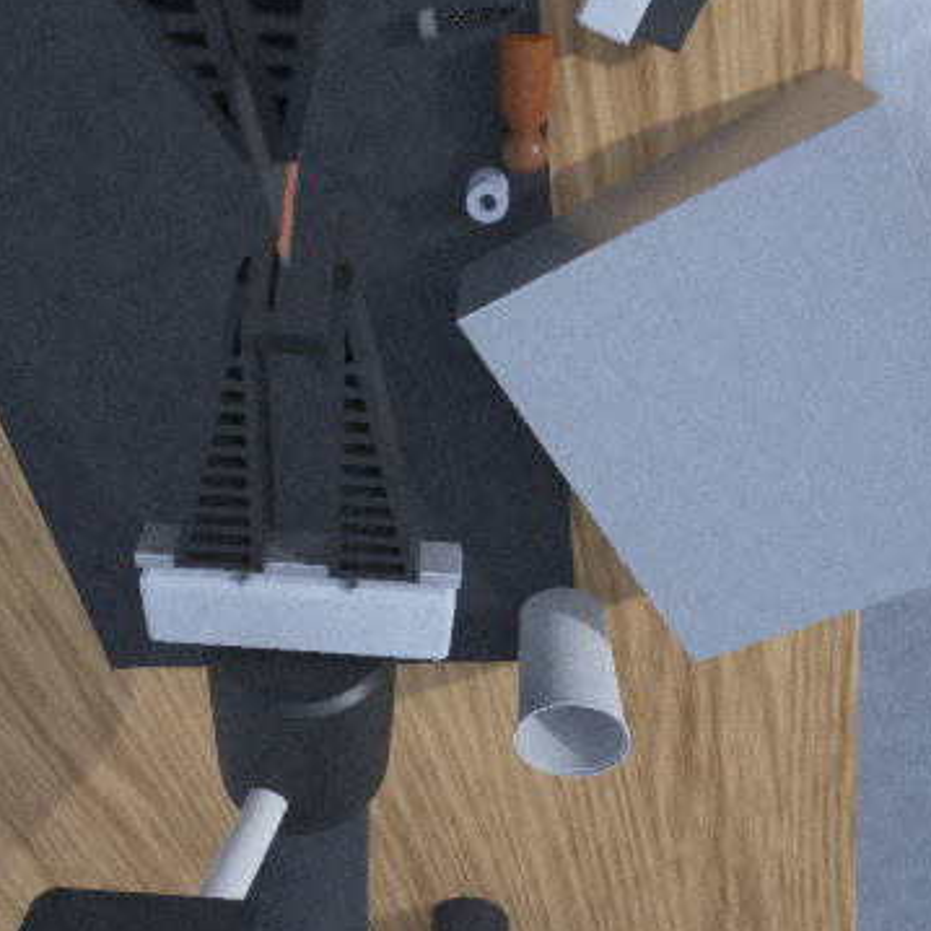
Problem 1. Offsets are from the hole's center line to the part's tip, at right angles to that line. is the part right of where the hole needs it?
yes
